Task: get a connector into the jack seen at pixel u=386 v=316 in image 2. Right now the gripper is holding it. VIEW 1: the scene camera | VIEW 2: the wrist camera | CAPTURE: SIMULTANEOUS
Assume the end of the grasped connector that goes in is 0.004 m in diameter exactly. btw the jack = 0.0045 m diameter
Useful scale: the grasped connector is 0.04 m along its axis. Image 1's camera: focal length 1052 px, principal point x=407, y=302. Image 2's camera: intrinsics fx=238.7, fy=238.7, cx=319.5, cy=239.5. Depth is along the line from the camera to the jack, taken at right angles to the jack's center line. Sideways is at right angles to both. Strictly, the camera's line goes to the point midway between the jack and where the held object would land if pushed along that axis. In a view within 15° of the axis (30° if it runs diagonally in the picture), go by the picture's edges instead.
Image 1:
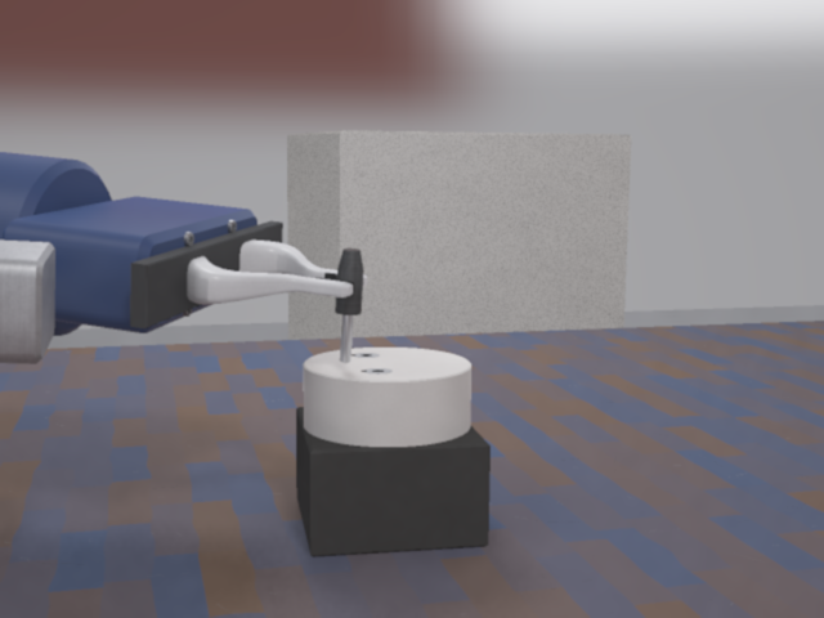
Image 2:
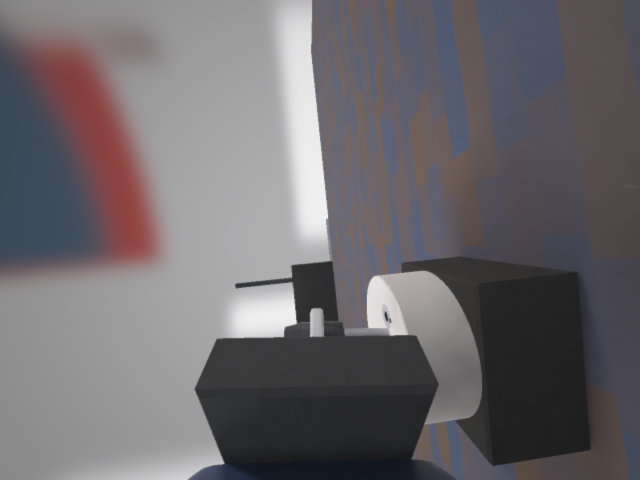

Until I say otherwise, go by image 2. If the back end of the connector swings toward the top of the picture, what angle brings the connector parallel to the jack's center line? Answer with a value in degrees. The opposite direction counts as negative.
-6
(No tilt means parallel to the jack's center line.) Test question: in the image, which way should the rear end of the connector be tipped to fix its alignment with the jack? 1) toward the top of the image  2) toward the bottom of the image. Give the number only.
2
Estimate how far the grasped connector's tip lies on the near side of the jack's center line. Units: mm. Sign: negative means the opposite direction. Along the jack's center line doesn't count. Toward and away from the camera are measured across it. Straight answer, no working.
10
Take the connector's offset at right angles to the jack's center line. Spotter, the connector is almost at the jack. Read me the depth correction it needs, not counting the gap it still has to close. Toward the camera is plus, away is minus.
-10 mm
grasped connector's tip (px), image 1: x=345, y=362
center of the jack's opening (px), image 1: x=378, y=371
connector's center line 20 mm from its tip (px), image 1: x=348, y=306
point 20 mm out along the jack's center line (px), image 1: x=378, y=314
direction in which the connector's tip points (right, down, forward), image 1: [-0.07, 0.97, 0.22]
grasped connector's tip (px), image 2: x=389, y=333
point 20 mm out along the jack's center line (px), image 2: x=340, y=321
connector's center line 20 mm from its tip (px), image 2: x=337, y=334
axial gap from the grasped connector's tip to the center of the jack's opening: 3 mm
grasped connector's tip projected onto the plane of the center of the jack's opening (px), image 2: x=396, y=332
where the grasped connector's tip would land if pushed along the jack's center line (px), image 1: x=345, y=370
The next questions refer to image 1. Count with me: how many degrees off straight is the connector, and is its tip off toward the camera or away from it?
5 degrees, away from the camera.
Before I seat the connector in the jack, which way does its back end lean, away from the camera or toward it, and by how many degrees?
Toward the camera, by 5 degrees.
